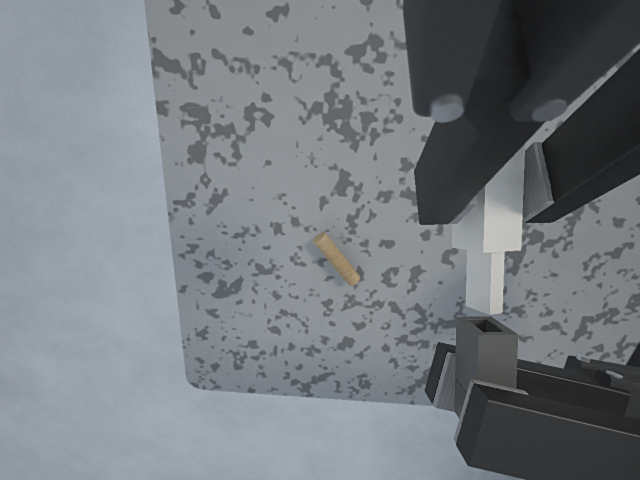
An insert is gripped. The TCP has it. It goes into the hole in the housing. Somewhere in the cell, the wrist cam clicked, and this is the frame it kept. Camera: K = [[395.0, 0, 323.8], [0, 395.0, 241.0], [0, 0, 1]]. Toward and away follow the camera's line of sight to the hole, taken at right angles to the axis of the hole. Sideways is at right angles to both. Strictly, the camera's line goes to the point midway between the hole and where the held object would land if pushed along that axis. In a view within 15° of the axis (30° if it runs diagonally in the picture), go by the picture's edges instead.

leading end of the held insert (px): x=483, y=309
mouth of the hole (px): x=485, y=325
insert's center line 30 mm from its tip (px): x=486, y=208
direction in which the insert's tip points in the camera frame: [0.01, 0.99, 0.10]
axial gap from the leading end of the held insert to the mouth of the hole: 3.0 mm
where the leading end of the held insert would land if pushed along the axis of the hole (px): x=483, y=319
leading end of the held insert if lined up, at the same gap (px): x=485, y=314
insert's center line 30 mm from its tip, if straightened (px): x=486, y=208
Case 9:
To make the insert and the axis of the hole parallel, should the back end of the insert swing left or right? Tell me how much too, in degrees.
0.0 degrees
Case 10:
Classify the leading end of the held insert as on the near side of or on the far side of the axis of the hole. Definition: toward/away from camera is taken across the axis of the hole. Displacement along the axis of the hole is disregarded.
far side
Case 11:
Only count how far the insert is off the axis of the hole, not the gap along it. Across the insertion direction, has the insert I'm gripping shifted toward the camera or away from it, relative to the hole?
It has shifted away from the camera.
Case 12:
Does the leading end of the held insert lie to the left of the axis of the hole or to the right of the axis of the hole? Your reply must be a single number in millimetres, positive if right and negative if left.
-0.6
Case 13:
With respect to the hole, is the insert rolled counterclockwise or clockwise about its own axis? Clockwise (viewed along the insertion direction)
counterclockwise
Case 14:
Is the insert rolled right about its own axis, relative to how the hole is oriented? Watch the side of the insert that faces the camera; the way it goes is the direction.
yes
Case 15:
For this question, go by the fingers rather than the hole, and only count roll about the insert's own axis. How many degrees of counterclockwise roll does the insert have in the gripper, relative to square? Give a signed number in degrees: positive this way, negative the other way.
17.6
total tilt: 0.3 degrees
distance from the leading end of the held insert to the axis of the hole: 5.3 mm
